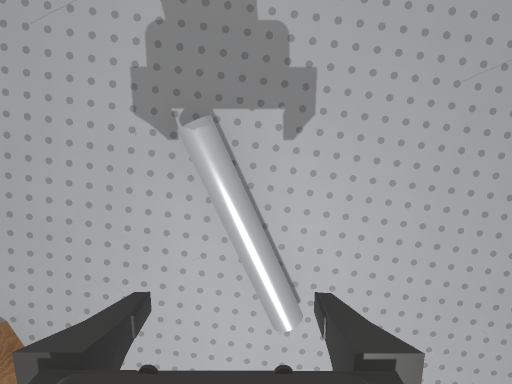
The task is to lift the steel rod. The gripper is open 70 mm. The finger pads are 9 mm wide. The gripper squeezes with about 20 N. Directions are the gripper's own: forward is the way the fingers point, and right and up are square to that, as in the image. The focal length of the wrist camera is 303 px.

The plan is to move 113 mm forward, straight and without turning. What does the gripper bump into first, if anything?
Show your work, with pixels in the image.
Path of the gripper's tip: (232, 301) to (243, 223)
Height above the table: 133 mm to 20 mm
Nothing is in the way.
Answer: Nothing
